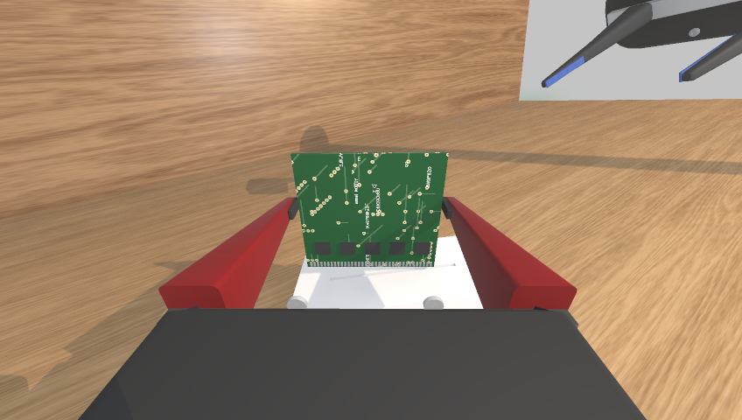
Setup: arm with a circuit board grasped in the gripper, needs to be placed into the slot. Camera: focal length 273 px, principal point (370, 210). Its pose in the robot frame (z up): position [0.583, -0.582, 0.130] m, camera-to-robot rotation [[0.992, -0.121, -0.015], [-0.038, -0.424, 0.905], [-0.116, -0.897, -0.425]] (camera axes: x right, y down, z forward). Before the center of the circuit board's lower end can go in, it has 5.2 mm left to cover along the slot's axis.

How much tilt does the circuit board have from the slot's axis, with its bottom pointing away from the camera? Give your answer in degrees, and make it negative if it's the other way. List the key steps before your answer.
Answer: If it were straight, the circuit board would be seen about 53° from end-on
It's seen about 50° from end-on
Its upper end leans 53 - 50 = 3° closer to the camera, so its bottom points farther from the camera
Answer: 3

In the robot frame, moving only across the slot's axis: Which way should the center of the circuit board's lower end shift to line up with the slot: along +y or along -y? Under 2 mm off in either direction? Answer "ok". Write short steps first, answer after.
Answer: Move right ≈ 12.3 mm, along [1.00, 0.00, 0.00]
Move farther from the camera ≈ -1.1 mm, along [0.00, 1.00, 0.00]
y: 12.3 × 0.0 + -1.1 × 1.0 = -1.1 mm
Answer: ok

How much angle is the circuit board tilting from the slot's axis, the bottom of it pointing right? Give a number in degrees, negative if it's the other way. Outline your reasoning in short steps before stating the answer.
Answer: Bottom at (370, 266)
50 mm back along its center line: (369, 188)
If it were straight, that would be at (359, 187)
The difference has a component of 10.3 px right
At about 1.96 px/mm, that's 10.3 / 1.96 = 5.3 mm
Its upper end leans asin(5.3 / 50) = 6° that way, so its bottom points left
Answer: -6

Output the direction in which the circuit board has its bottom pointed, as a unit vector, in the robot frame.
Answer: [-0.11, 0.06, -0.99]

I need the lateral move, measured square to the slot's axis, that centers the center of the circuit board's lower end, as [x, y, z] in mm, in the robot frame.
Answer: [12.3, -1.1, 0.0]

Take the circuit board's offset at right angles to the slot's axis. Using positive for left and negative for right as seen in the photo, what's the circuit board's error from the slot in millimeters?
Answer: +12.3 mm

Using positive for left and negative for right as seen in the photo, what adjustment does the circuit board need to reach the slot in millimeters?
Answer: -12.3 mm

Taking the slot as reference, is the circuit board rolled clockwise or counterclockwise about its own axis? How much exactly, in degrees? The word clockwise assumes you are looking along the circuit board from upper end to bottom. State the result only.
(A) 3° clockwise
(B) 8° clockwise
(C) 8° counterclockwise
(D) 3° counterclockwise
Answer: A

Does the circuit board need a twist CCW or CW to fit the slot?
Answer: It needs a 3° twist CCW.

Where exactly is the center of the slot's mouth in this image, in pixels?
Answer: (392, 271)

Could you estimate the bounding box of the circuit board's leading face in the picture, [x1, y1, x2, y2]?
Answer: [310, 265, 431, 267]

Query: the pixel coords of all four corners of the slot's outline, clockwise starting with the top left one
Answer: (331, 277), (453, 263), (454, 265), (330, 280)

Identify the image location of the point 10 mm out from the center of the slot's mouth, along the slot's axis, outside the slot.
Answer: (390, 258)

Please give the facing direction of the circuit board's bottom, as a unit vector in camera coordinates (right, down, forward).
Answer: [0.01, 0.88, 0.48]

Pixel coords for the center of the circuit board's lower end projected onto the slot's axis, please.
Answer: (391, 264)

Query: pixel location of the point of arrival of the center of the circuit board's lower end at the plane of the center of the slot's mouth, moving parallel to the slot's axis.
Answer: (371, 273)
